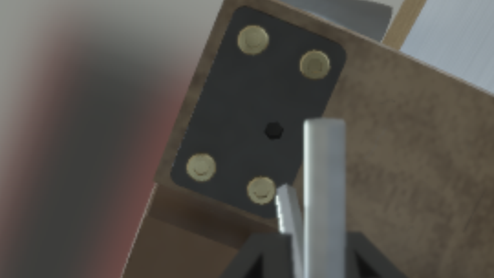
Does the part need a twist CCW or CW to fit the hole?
It needs a 23° twist CW.
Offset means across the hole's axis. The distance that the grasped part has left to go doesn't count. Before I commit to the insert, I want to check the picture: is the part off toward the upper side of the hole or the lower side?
It's off toward the lower side in the picture.
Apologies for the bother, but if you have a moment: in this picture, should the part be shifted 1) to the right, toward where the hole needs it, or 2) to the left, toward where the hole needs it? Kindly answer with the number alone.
2
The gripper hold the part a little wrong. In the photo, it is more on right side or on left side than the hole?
Right side
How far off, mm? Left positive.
-0.6 mm
